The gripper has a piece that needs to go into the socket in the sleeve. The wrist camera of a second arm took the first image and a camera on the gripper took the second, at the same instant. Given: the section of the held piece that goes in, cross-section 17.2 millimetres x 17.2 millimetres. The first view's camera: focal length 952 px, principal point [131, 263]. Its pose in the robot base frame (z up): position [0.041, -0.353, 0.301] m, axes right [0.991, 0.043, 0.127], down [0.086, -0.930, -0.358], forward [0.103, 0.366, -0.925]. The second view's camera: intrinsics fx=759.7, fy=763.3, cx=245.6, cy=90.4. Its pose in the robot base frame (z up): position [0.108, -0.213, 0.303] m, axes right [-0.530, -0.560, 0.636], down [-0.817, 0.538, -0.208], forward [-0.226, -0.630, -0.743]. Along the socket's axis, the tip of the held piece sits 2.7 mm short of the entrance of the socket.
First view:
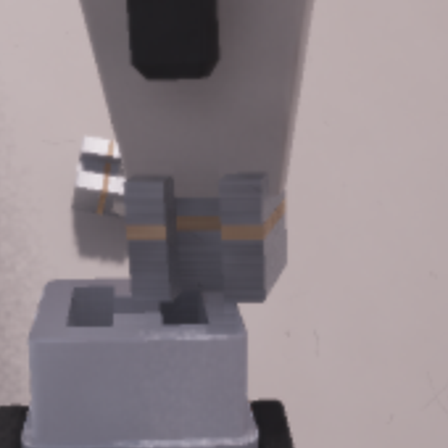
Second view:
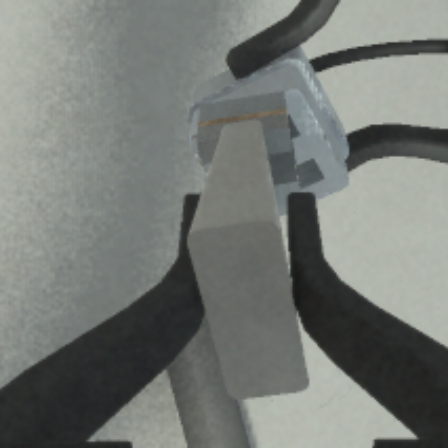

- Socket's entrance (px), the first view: [137, 304]
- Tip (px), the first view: [213, 284]
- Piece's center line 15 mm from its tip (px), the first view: [207, 172]
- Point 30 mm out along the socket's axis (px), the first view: [131, 77]
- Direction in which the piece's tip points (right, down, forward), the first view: [0.07, 0.97, 0.24]
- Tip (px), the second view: [249, 131]
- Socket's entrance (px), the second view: [269, 163]
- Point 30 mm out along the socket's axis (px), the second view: [273, 247]
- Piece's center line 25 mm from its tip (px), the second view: [250, 203]
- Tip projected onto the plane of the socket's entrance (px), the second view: [249, 125]
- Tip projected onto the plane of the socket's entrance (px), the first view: [213, 303]

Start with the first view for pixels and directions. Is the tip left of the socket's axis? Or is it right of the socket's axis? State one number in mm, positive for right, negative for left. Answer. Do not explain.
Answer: 10.2

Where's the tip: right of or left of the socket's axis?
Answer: Right

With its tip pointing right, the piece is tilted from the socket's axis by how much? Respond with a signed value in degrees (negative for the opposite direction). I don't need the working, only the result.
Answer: 3

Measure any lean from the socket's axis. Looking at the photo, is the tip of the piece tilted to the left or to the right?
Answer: To the right.

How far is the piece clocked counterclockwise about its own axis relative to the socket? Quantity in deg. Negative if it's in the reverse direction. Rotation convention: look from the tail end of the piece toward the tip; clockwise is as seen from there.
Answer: -18

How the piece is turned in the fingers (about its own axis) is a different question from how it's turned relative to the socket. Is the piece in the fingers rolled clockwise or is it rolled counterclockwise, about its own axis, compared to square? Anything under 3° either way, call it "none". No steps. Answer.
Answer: Counterclockwise

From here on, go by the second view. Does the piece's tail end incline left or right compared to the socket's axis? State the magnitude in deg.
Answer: 1° right

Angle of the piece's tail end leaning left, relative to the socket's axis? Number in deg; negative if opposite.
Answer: -1
